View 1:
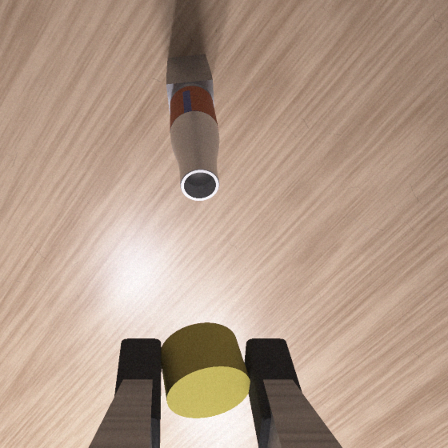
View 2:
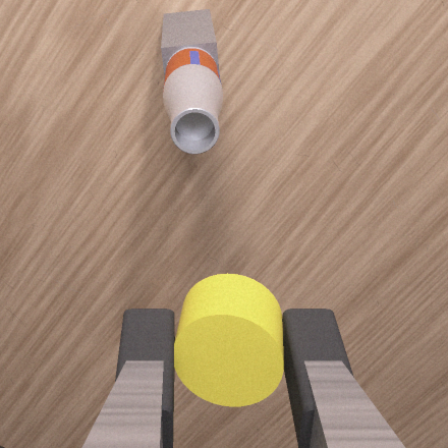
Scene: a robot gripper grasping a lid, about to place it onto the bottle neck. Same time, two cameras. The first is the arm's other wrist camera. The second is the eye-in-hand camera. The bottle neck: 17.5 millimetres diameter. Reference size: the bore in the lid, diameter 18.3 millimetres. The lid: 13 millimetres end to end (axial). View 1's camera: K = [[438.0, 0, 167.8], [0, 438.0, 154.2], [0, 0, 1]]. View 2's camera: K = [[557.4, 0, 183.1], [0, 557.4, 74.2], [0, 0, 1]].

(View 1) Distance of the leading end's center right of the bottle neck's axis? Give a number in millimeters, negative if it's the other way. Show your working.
Leading end at x=198, y=348, bottle neck at x=199, y=185
Gap along the axis ≈ 86.0 mm
Pushed straight on, it lands at x=186, y=169
Its miss has a component of 11.7 px left
Scale that way ≈ 2.28 px/mm
Offset = 11.7 / 2.28 = 5.1 mm
=> -5.1
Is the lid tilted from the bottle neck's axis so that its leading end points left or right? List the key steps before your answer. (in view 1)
Leading end at x=198, y=348
10 mm back along its center line: x=206, y=383
If it were straight, that would be at x=200, y=384
The difference has a component of 6.1 px right
At about 4.05 px/mm, that's 6.1 / 4.05 = 1.5 mm
Its back end leans asin(1.5 / 10) = 9° that way, so its leading end points left
=> left
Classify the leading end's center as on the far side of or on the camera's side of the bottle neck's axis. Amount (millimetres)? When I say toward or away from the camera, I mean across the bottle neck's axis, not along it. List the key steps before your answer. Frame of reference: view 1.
View 1: leading end at x=198, y=348, bottle neck at x=199, y=185
View 2: leading end at x=231, y=316, bottle neck at x=195, y=131
Let g be the gap along the axis, d the offset away from view 1's camera, and s the offset to the right in view 1
s ≈ -5.1 mm
In view 1 it looks 43.0 mm out along the axis: 0.59 g + 0.81 d + 0.02 s = 43.0
In view 2 it looks 38.6 mm out along the axis: 0.35 g - 0.94 d + 0.04 s = 38.6
Solving: g = 85.8 mm, d = -9.3 mm
=> 9.3 mm to the camera's side
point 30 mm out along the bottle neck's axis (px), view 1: x=204, y=231
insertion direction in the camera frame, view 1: [0.00, -0.53, 0.85]
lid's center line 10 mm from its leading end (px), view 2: x=228, y=351
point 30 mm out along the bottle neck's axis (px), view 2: x=196, y=166
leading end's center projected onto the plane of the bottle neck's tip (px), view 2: x=211, y=154
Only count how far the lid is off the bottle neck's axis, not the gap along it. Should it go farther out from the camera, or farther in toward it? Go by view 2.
Farther in toward the camera, 9.4 mm.
